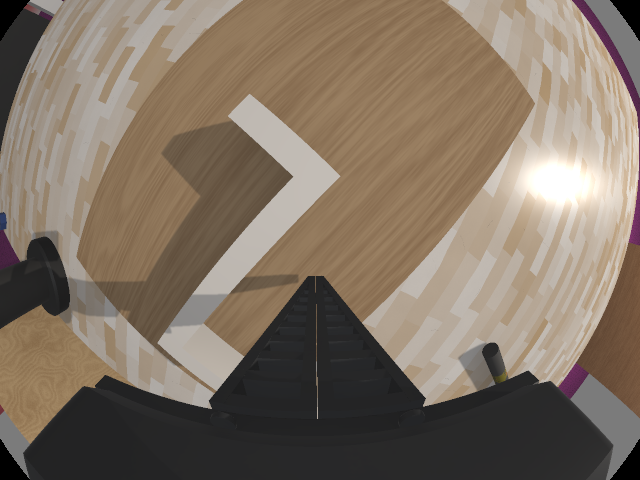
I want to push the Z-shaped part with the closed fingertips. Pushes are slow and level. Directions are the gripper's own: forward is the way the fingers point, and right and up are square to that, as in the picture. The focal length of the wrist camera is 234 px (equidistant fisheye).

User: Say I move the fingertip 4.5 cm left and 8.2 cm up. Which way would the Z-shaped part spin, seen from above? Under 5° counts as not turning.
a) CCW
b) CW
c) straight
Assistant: a

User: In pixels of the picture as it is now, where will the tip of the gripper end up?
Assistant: (233, 136)
